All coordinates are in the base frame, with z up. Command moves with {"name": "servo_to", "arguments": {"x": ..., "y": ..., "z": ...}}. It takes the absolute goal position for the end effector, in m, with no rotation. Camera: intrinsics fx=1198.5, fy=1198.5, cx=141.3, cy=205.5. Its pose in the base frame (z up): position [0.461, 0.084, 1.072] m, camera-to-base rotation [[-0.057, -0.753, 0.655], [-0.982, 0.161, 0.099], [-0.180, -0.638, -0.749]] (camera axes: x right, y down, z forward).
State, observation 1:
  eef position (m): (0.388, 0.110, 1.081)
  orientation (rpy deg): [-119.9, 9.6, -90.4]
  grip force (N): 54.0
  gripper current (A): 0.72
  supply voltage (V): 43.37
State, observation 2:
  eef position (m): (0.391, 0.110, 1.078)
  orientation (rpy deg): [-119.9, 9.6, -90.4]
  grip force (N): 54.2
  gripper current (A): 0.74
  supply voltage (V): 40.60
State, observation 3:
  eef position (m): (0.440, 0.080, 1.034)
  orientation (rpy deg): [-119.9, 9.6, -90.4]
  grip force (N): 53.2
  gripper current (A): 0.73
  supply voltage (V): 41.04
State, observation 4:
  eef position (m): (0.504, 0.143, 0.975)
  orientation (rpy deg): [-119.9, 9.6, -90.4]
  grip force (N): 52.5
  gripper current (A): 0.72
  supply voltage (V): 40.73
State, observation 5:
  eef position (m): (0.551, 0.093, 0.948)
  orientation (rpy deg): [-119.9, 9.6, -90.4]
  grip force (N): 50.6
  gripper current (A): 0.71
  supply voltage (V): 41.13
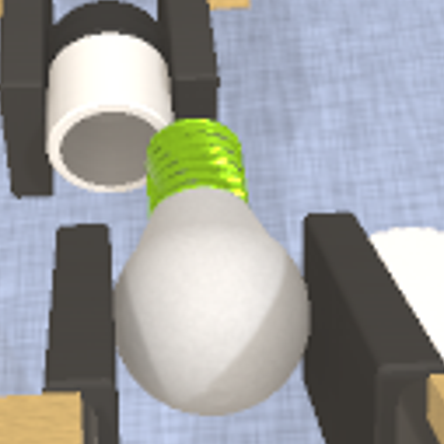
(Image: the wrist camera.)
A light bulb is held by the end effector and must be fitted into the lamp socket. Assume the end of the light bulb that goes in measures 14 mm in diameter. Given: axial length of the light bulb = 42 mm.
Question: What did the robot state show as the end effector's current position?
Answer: (0.551, 0.093, 0.948)
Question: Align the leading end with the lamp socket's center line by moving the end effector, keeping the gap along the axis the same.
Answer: {"name": "servo_to", "arguments": {"x": 0.551, "y": 0.104, "z": 0.951}}
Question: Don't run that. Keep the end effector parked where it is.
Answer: {"name": "servo_to", "arguments": {"x": 0.551, "y": 0.093, "z": 0.948}}
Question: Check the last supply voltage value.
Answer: 41.13 V
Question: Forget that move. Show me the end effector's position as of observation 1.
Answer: (0.388, 0.110, 1.081)
